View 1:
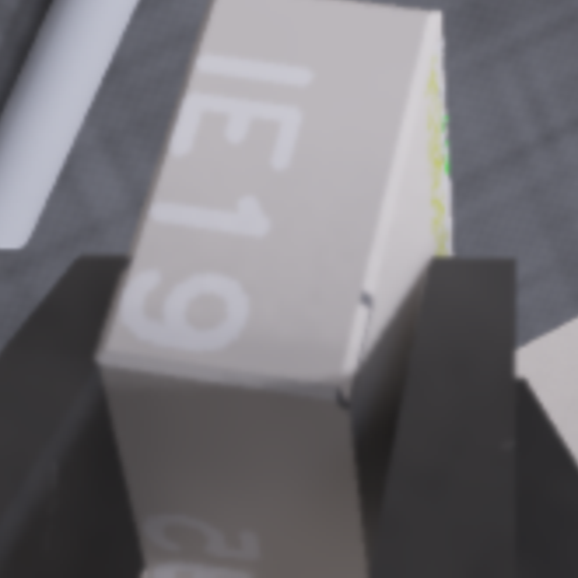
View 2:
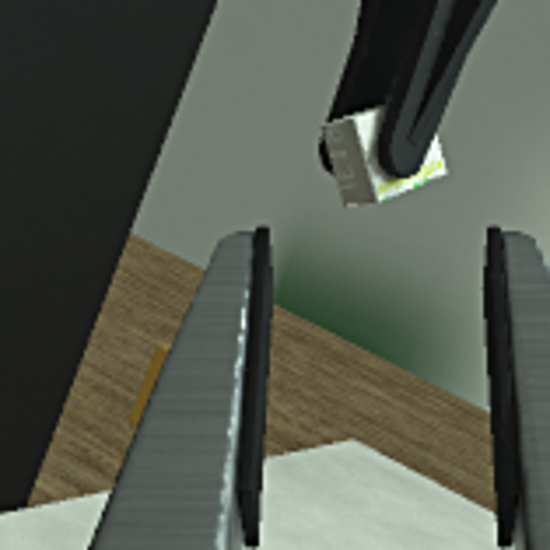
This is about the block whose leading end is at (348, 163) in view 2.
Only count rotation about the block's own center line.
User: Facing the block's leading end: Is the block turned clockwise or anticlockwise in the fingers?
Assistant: Anticlockwise
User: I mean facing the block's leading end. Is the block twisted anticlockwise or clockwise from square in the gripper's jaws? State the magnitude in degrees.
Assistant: Anticlockwise, 9°
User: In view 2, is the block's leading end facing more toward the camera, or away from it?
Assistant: Toward
